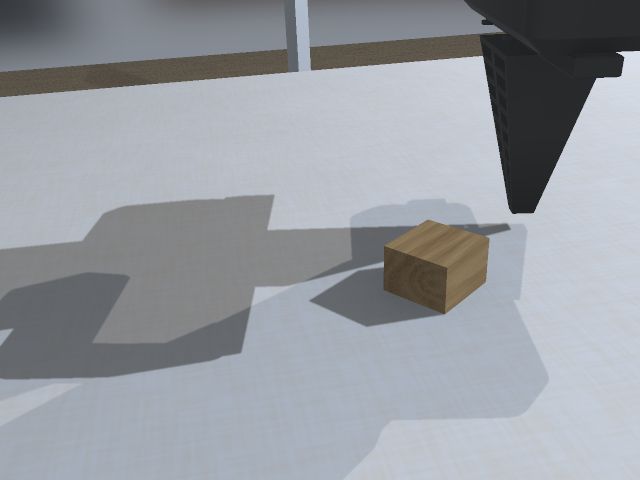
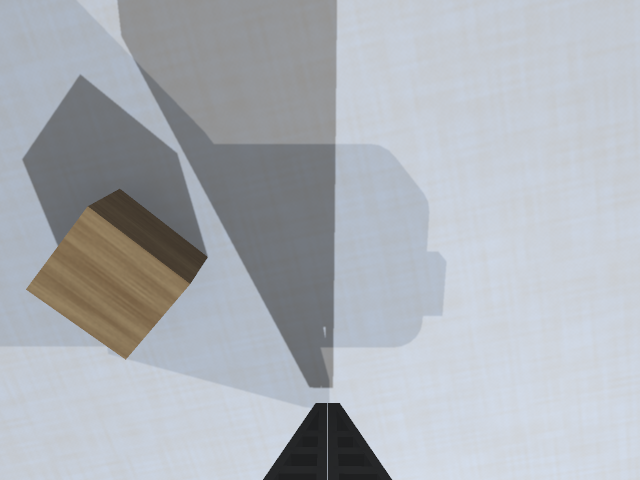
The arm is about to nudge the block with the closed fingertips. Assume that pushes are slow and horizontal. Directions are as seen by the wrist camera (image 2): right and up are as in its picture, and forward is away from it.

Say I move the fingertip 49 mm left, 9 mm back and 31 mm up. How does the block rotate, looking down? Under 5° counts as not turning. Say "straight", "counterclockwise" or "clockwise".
clockwise
